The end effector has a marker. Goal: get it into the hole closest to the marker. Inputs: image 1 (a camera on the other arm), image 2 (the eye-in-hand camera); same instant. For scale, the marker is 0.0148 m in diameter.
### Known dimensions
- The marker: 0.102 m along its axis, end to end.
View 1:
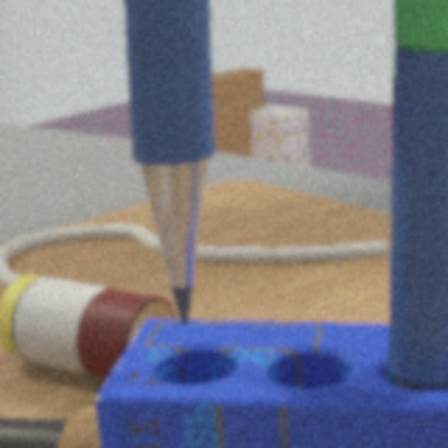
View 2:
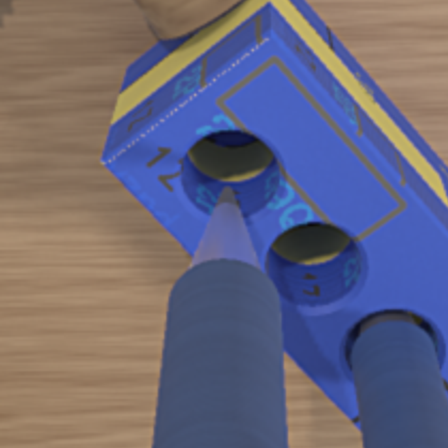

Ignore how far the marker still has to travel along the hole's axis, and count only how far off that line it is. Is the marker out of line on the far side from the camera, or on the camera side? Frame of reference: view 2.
On the camera side, 2 mm.

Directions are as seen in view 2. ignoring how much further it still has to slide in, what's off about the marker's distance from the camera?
it's too close

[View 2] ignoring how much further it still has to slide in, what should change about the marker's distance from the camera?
make it farther
